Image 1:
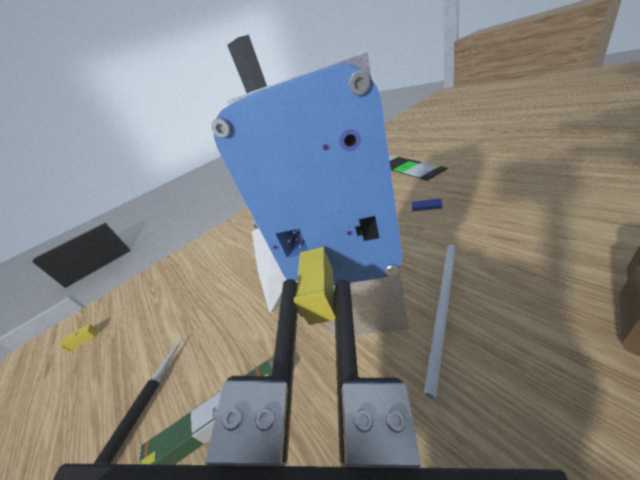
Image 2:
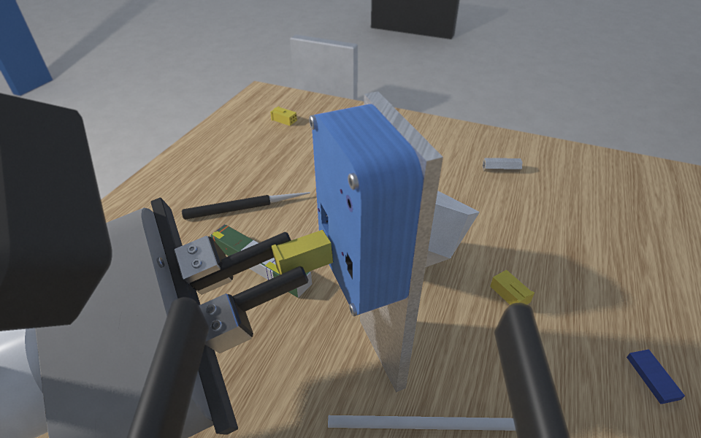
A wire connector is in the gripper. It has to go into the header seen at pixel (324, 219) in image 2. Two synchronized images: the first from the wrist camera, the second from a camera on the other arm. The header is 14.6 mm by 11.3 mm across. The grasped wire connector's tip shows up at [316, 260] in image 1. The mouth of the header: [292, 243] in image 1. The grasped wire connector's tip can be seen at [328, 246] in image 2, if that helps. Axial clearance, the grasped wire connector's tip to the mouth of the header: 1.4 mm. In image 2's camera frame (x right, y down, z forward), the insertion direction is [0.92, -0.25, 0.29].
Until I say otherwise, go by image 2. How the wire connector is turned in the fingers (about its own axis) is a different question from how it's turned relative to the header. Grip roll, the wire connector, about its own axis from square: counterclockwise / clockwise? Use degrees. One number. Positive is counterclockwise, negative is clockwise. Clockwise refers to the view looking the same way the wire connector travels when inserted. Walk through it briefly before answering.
Across its leading end, its midline runs from [324, 239] to [332, 252]
Square in the fingers, that would run from [324, 237] to [332, 254]
So it's rolled about 19° counterclockwise
So: +19
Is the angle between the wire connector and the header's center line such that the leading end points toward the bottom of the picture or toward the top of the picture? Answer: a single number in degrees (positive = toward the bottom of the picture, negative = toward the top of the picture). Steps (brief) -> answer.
Leading end at [328, 246]
20 mm back along its center line: [291, 259]
If it were straight, that would be at [290, 256]
The difference has a component of 2.6 px toward the bottom of the picture
At about 2.01 px/mm, that's 2.6 / 2.01 = 1.3 mm
Its tail end leans asin(1.3 / 20) = 4° that way, so its leading end points toward the top of the picture
So: -4
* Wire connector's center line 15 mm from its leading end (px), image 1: [316, 285]
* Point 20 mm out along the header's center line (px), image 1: [285, 276]
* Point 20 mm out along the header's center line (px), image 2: [286, 230]
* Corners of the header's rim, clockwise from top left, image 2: [320, 202], [328, 216], [329, 237], [321, 223]
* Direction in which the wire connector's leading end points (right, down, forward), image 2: [0.90, -0.31, 0.31]
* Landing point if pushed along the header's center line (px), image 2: [330, 245]
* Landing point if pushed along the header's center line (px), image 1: [316, 258]
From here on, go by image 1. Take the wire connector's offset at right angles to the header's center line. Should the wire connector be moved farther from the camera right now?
No
